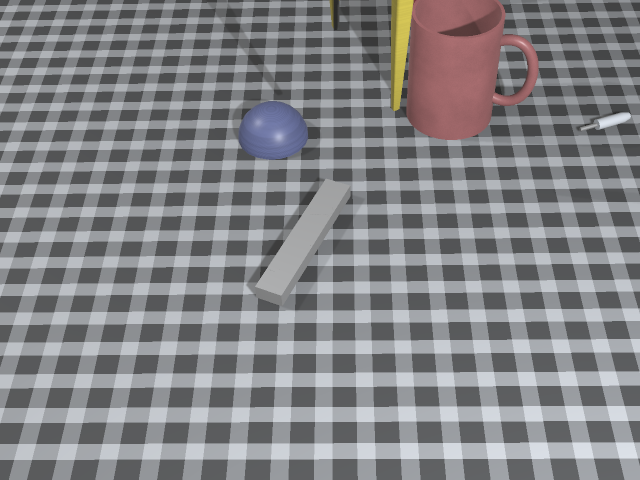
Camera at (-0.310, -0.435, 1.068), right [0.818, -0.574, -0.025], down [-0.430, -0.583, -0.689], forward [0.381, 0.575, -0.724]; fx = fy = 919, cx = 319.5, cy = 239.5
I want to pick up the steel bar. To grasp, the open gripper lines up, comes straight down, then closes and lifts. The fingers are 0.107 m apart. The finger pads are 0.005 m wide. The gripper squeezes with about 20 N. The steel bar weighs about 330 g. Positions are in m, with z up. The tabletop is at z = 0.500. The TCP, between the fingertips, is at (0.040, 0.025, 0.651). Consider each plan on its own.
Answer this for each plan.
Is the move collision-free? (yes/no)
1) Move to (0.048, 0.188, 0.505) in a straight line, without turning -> no
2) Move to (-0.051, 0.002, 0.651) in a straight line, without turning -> yes
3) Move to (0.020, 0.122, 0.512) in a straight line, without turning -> no
